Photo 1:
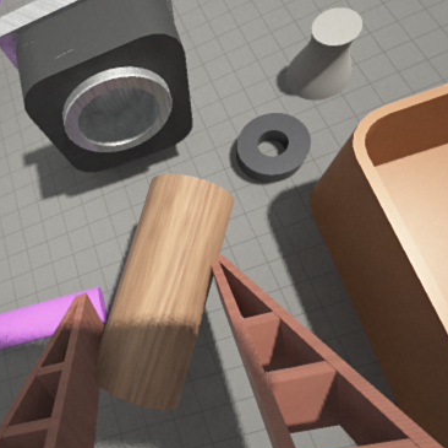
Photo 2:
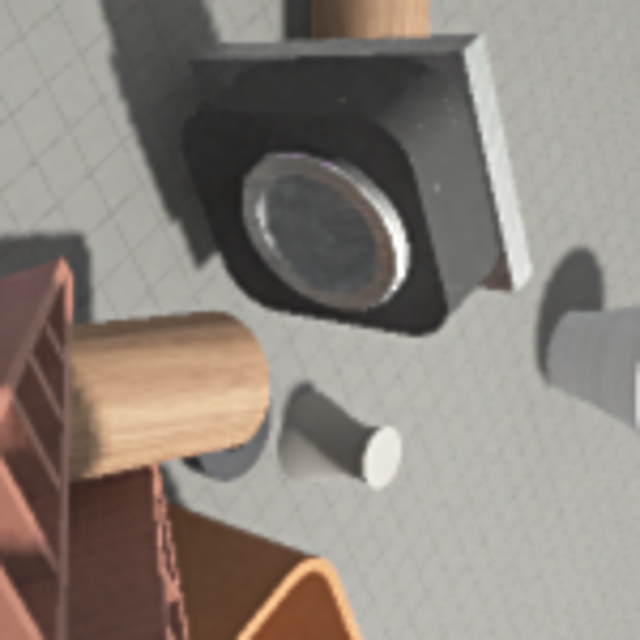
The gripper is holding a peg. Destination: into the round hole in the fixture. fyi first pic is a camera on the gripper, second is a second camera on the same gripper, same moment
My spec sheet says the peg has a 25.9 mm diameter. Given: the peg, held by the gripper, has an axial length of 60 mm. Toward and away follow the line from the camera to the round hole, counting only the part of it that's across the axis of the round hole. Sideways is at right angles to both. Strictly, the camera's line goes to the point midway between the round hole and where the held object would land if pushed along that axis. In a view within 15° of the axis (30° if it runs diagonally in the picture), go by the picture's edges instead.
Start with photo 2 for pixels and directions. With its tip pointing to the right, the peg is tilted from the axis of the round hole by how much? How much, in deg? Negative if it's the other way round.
+25
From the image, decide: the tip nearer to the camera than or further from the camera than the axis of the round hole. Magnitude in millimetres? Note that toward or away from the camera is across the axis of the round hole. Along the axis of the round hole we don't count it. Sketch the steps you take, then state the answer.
Photo 2: tip at [217, 379], round hole at [316, 235]
Photo 1: tip at [191, 192], round hole at [119, 119]
Let g be the gap along the axis, d the offset away from photo 2's camera, and s the offset to the right in photo 2
s ≈ 5.8 mm
In photo 2 it looks 31.6 mm out along the axis: 0.77 g + 0.63 d - 0.01 s = 31.6
In photo 1 it looks 15.8 mm across the axis (right is positive): 0.73 d + 0.68 s = 15.8
Solving: g = 27.8 mm, d = 16.2 mm
Answer: Further, 16.2 mm
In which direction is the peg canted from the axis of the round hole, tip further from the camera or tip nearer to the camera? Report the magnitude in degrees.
Further, 21°
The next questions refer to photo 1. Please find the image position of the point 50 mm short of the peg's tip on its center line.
[144, 352]
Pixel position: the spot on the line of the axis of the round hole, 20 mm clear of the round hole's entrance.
[133, 174]
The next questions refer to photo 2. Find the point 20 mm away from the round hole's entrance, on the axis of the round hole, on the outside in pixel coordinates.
[253, 297]
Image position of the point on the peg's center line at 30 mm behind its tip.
[95, 398]
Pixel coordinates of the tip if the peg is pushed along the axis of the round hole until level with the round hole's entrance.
[300, 293]
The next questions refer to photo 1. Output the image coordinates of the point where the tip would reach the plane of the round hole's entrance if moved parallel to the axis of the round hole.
[168, 119]
